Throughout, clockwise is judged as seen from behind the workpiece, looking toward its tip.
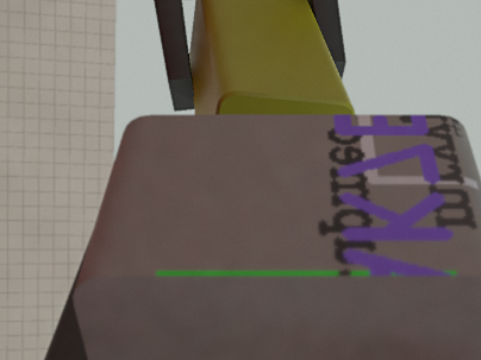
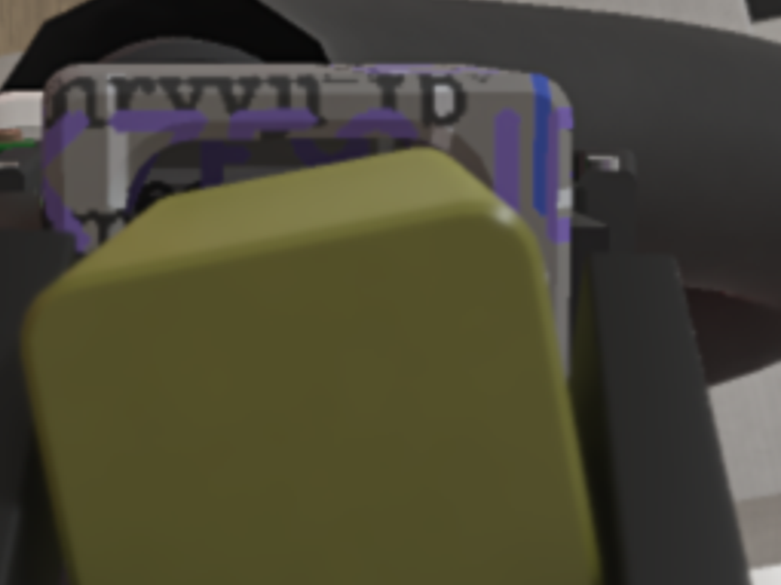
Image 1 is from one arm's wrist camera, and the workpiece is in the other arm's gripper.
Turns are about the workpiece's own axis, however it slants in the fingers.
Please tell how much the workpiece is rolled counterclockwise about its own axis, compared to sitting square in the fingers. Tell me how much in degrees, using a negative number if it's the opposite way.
13
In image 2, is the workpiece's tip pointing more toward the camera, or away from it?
Away
